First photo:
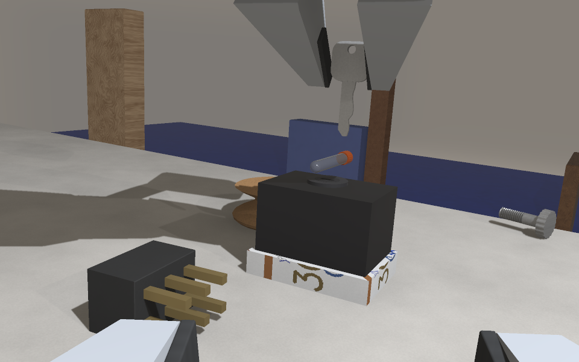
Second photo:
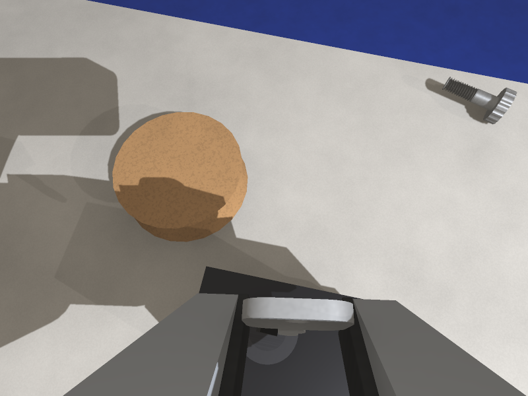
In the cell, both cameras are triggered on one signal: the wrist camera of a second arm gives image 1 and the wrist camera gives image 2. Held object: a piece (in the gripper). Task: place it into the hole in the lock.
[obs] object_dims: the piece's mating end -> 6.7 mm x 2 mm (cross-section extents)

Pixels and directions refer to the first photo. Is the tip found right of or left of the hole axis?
right
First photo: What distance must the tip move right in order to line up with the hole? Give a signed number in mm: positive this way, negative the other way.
-6.8
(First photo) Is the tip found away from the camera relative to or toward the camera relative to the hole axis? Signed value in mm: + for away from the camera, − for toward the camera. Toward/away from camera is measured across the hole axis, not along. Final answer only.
-1.9
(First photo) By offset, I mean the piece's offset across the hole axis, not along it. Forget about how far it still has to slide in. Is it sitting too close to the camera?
Yes
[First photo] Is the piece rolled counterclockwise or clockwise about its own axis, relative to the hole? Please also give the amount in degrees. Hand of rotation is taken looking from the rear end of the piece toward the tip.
counterclockwise, 10 deg
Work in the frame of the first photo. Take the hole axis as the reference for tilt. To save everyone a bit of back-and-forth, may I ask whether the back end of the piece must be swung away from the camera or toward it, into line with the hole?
Toward
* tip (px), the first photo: x=344, y=136
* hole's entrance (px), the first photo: x=327, y=179
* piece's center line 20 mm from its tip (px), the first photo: x=348, y=94
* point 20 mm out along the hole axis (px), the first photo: x=330, y=139
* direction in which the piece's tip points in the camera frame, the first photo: [-0.07, 0.99, 0.15]
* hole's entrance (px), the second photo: x=267, y=330
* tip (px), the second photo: x=290, y=331
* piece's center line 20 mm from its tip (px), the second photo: x=293, y=324
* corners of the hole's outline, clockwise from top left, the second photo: x=257, y=323, x=278, y=328, x=277, y=336, x=256, y=331
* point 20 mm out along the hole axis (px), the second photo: x=265, y=329
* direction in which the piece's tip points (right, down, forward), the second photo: [0.04, 0.44, 0.90]
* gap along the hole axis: 22.3 mm
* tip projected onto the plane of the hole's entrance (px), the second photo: x=288, y=332
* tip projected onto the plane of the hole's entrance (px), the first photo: x=340, y=181
